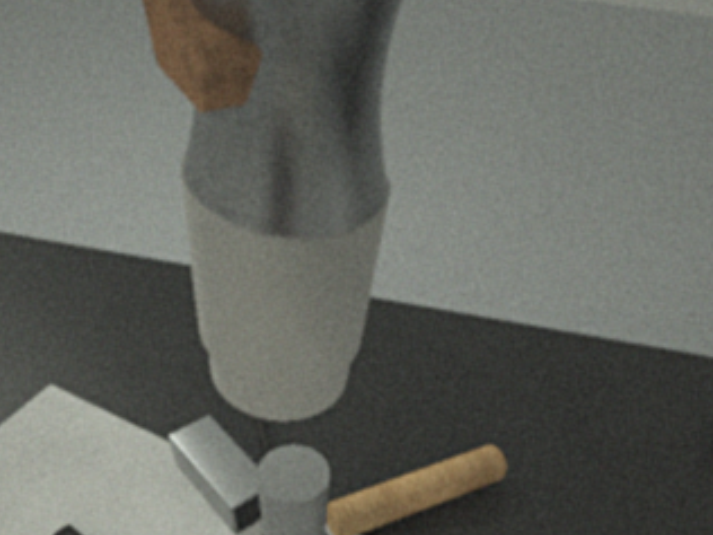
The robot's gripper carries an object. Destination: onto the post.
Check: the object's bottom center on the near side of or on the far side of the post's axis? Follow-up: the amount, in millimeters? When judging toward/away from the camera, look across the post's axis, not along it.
Far side, 0.9 mm
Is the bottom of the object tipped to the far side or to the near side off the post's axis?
Far side
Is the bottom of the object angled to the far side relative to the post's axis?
Yes
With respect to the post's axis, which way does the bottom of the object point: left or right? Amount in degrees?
Left, 4°
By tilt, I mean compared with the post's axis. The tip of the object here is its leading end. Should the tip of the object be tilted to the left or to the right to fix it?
The tip should be tilted to the right.
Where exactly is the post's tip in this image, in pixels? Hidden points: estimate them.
(293, 472)
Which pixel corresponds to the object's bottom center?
(280, 368)
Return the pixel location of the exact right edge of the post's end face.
(329, 471)
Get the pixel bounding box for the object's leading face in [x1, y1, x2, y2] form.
[211, 321, 346, 421]
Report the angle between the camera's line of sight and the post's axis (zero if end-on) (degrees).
38°
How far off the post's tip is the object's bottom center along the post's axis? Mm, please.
30.8 mm
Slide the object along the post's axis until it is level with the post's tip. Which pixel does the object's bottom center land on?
(285, 470)
